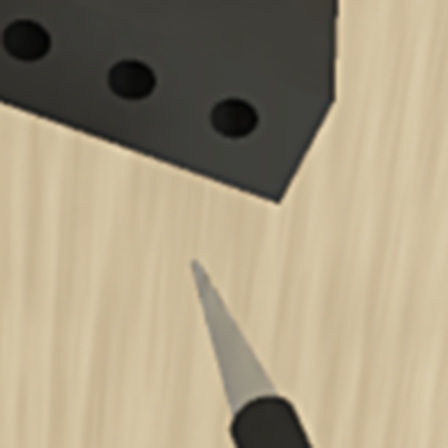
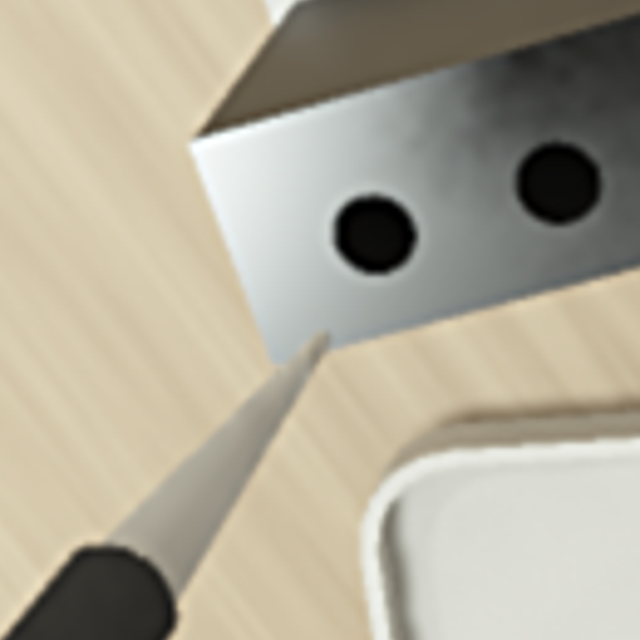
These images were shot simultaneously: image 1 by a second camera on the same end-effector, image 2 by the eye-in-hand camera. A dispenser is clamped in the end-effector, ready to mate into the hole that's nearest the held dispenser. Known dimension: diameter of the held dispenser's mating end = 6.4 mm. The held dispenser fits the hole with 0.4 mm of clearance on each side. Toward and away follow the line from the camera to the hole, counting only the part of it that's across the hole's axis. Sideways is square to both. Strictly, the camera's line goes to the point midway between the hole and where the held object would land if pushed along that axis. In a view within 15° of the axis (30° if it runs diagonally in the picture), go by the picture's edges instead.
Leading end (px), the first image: (194, 263)
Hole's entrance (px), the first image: (234, 118)
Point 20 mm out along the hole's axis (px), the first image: (223, 201)
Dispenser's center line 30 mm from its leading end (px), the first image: (263, 422)
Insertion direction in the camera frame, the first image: [0.01, -0.50, 0.87]
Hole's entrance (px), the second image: (374, 234)
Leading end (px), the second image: (323, 337)
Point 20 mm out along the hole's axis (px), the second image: (335, 321)
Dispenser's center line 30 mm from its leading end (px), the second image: (120, 596)
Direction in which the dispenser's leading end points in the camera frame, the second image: [0.40, -0.52, 0.75]
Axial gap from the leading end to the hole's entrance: 31.2 mm
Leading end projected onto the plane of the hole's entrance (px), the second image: (386, 199)
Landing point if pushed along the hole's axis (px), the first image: (215, 127)
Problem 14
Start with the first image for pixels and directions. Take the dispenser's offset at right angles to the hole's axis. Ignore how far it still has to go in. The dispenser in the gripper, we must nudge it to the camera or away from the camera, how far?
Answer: To the camera, 2.0 mm.
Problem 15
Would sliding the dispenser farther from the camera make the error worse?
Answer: Yes
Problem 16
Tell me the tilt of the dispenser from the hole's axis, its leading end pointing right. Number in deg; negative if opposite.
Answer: -20
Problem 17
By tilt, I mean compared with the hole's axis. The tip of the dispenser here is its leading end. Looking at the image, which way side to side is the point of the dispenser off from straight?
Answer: Left
